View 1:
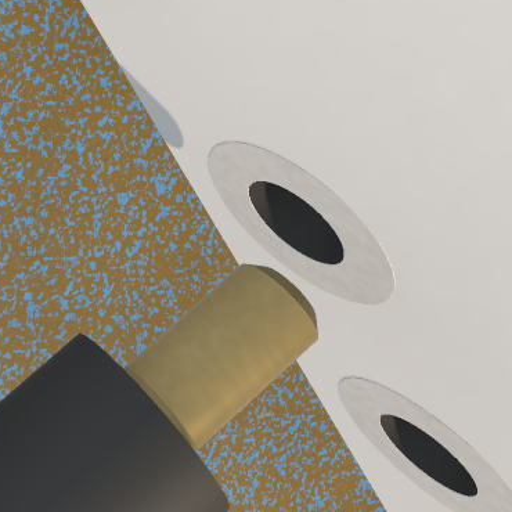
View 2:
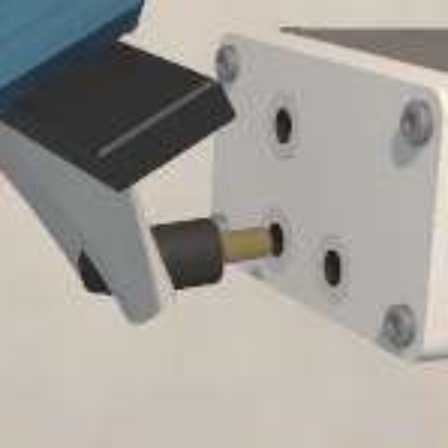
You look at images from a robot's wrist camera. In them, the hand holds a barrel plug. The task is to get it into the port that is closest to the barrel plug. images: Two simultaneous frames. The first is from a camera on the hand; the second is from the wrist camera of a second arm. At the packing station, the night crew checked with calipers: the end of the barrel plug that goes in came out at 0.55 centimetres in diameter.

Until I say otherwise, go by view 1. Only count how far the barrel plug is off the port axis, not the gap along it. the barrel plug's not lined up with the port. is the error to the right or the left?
to the right
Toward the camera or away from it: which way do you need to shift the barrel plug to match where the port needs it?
Toward
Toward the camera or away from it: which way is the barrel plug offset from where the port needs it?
Away
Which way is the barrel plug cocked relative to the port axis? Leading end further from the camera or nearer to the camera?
nearer
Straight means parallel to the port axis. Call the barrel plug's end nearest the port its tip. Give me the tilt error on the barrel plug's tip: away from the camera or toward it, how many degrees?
Toward the camera, 4°
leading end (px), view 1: (287, 292)
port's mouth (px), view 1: (294, 222)
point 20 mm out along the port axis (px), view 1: (54, 463)
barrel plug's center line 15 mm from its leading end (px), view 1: (96, 464)
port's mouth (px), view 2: (275, 240)
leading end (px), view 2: (267, 241)
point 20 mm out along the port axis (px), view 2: (170, 246)
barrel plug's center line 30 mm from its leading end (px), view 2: (104, 267)
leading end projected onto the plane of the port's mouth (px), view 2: (283, 240)
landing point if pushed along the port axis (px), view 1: (321, 258)
